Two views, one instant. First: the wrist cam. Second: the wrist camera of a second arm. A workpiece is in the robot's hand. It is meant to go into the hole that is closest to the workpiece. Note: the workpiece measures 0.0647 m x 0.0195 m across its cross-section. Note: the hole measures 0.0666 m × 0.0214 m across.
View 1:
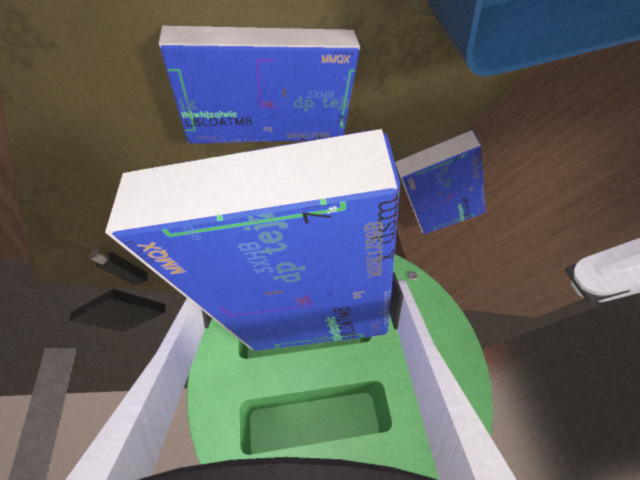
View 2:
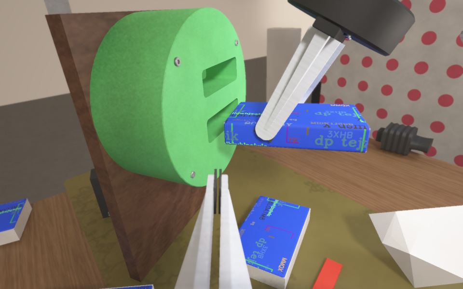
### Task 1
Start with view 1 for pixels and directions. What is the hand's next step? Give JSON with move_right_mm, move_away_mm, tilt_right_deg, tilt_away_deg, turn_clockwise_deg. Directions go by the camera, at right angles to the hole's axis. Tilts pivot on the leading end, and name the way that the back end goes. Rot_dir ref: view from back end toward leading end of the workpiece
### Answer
{"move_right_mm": -6.3, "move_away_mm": 0.6, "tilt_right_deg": 10, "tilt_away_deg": 2, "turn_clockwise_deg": -4}

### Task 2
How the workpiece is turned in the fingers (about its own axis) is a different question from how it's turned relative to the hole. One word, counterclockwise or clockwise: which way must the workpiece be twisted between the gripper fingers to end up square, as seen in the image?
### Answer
clockwise

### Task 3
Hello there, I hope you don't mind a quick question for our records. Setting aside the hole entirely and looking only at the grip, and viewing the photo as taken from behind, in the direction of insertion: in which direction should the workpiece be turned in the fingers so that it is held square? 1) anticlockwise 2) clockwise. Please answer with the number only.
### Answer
2

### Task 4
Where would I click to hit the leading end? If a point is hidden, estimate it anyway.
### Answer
(317, 322)

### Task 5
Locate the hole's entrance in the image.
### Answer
(304, 329)

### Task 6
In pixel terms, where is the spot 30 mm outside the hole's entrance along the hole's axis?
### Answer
(304, 306)

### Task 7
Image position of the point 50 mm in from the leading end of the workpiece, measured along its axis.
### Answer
(296, 278)

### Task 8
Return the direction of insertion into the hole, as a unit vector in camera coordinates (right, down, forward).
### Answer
[-0.03, 0.54, 0.84]

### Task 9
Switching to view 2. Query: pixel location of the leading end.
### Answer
(233, 120)

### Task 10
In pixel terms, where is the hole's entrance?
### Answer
(224, 118)

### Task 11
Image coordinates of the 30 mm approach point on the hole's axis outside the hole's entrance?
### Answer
(255, 122)

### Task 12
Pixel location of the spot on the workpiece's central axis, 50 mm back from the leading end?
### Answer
(291, 123)

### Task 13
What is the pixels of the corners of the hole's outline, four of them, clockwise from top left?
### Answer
(206, 120), (237, 97), (238, 117), (208, 144)

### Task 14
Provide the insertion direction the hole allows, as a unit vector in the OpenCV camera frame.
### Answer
[-0.92, -0.14, 0.38]

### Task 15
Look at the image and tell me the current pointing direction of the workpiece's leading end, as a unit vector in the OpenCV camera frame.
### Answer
[-0.97, -0.06, 0.23]

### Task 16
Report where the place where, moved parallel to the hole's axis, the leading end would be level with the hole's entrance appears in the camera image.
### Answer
(221, 119)

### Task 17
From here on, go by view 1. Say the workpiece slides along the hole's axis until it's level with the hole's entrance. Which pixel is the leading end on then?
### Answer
(317, 330)
